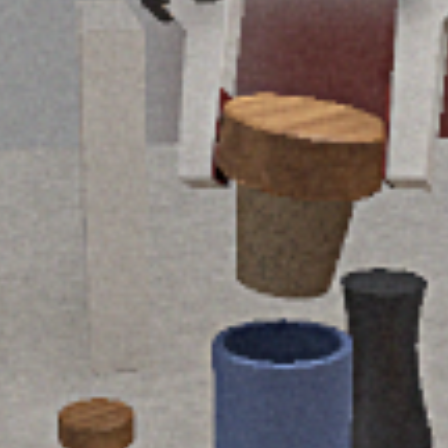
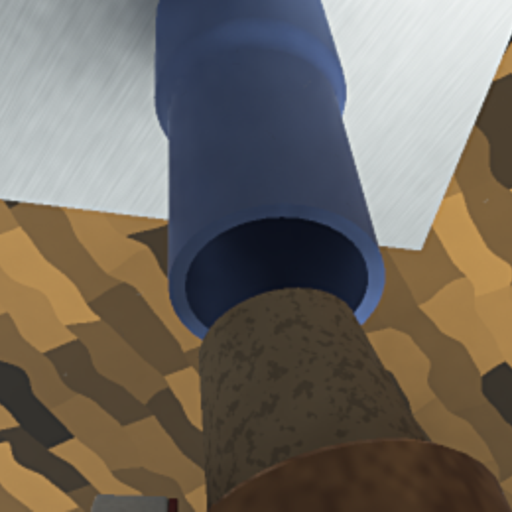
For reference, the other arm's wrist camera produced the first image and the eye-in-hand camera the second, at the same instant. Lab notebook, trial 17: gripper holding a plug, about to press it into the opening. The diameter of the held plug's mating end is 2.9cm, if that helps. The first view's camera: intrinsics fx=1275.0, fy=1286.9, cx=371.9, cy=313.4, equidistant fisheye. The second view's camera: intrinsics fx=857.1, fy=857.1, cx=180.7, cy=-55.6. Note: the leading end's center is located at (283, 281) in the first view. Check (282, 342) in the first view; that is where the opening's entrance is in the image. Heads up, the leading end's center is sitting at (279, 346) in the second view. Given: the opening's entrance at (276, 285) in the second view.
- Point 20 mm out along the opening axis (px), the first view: (283, 264)
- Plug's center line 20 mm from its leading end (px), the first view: (294, 204)
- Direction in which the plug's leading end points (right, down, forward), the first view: [-0.16, 0.92, 0.35]
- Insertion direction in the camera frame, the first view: [-0.03, 0.95, 0.32]
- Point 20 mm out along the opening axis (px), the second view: (292, 399)
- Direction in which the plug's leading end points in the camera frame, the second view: [-0.15, -0.45, 0.88]
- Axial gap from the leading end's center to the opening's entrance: 14.5 mm
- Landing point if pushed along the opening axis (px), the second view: (268, 268)
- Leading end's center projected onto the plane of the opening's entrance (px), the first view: (282, 336)
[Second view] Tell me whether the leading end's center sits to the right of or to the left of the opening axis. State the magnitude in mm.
0.9 mm left
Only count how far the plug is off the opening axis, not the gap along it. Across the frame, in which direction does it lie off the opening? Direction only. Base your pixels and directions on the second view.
left
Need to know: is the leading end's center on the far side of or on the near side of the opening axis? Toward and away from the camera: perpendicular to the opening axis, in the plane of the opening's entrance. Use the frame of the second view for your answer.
Near side
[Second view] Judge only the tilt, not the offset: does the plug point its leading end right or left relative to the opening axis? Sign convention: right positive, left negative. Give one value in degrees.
-8.0
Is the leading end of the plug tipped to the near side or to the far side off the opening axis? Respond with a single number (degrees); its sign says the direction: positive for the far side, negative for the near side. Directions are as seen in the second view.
-1.2
